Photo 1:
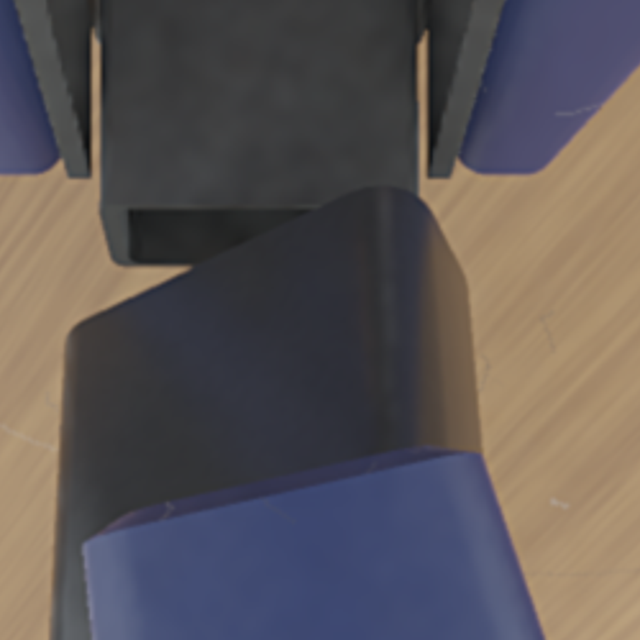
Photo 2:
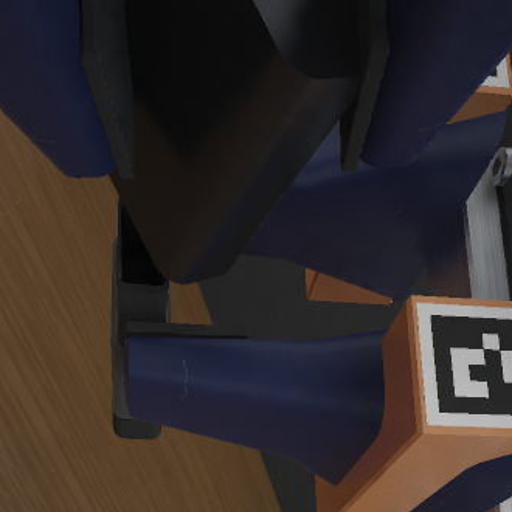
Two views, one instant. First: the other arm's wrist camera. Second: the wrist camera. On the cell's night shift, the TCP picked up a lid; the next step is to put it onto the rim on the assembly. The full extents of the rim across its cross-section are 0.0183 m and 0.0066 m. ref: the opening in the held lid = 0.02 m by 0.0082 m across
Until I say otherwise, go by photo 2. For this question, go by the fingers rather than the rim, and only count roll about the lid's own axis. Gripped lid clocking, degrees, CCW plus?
+29°
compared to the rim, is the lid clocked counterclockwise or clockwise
counterclockwise
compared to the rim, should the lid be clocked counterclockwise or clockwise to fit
clockwise
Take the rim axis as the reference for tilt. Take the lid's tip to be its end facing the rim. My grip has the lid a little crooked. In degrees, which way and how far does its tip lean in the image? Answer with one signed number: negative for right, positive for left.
16°
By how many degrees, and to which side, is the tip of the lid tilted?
16° to the left
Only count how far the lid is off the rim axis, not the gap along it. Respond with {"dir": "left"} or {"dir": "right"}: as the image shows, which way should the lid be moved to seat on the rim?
{"dir": "left"}
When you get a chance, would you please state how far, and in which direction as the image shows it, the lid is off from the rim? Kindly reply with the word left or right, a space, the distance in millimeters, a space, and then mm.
right 2.0 mm
